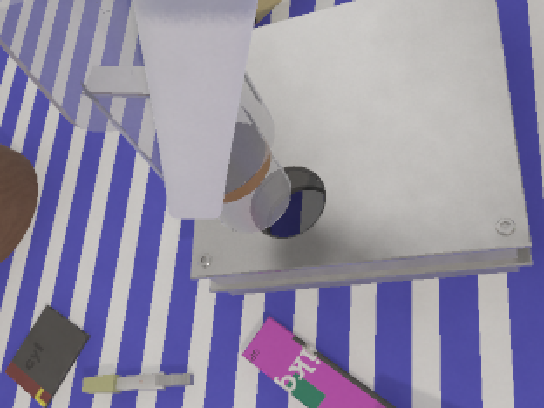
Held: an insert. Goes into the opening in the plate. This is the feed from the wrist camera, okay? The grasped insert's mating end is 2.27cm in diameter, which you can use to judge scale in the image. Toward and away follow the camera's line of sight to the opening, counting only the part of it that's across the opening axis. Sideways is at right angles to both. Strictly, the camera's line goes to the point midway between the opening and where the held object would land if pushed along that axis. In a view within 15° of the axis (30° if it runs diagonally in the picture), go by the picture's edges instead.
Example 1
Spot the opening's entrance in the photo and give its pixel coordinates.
[287, 201]
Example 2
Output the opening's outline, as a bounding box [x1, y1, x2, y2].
[253, 168, 323, 236]
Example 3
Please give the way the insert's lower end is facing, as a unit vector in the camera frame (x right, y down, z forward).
[0.43, 0.47, 0.77]
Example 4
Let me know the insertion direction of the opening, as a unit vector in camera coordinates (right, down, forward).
[0.44, 0.37, 0.82]
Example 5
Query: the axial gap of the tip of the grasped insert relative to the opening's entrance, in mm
21
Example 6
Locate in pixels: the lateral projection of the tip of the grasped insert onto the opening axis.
[262, 171]
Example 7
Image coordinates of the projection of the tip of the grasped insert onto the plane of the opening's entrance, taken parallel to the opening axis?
[280, 227]
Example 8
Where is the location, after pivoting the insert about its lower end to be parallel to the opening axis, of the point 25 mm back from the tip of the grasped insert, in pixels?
[217, 158]
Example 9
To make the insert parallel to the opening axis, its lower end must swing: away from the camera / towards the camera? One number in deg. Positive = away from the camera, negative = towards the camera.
6
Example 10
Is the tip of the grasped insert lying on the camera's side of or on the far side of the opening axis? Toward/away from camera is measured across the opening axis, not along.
camera's side
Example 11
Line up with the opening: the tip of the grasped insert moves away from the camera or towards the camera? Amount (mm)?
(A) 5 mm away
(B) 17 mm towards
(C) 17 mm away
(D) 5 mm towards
A
